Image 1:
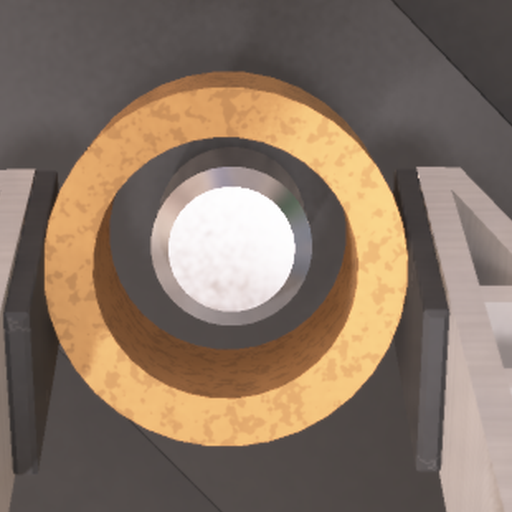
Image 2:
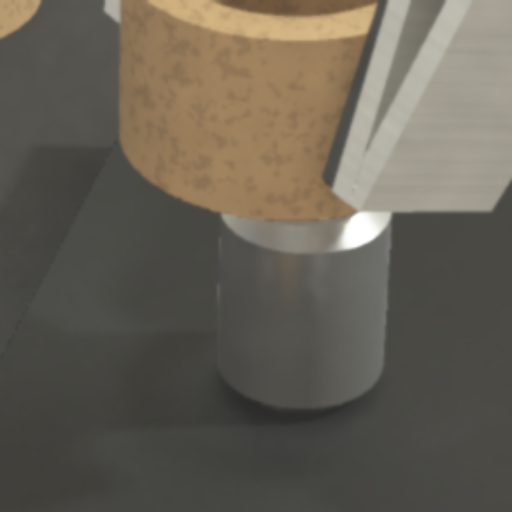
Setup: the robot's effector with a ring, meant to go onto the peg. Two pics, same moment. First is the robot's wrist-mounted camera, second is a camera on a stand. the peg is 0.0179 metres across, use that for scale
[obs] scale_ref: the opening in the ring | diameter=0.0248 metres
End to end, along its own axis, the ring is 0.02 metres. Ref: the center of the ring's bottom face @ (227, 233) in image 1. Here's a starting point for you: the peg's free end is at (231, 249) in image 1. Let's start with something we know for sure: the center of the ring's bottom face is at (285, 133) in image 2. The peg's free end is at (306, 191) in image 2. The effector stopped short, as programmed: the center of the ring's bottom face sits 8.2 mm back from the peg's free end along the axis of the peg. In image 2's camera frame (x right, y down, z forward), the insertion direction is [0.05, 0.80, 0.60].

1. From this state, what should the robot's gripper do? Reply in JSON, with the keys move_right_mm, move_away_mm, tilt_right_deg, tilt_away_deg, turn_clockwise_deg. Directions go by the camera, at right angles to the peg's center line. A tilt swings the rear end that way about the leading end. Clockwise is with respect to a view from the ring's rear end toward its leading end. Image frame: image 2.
{"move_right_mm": 2.4, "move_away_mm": 2.0, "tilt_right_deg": 0, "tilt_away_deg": 0, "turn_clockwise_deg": 0}
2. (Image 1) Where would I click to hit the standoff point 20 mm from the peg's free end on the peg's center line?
(231, 283)
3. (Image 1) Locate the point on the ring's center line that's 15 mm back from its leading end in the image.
(226, 258)
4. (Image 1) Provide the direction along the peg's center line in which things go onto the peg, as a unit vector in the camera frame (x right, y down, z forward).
[-0.02, -0.11, 0.99]
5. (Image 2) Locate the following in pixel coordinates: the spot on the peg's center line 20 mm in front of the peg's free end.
(312, 21)
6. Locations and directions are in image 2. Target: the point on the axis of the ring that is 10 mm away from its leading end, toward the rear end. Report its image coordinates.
(289, 47)
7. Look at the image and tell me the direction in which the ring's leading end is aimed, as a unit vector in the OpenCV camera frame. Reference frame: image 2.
[0.04, 0.80, 0.60]
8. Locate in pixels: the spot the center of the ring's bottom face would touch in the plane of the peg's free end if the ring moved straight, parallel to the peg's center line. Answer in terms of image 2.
(283, 200)
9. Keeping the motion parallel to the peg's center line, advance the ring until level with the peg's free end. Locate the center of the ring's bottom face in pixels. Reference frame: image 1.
(228, 221)
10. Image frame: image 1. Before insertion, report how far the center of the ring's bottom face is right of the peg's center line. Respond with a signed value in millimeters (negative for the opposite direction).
0
